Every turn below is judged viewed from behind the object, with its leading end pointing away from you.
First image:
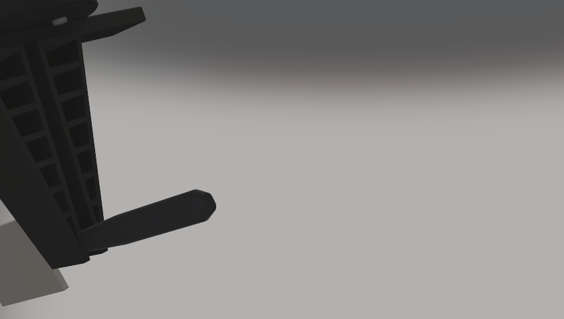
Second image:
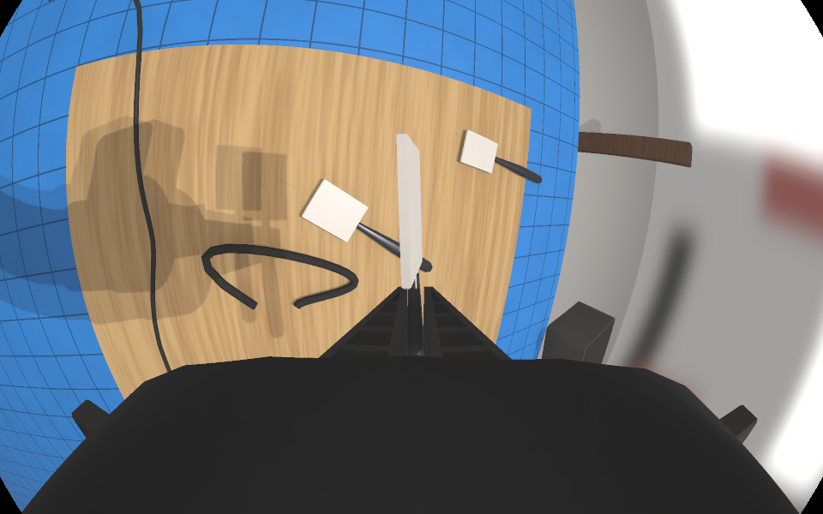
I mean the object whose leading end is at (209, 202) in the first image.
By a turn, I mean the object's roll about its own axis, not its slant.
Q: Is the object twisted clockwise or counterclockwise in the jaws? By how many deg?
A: 7 deg clockwise
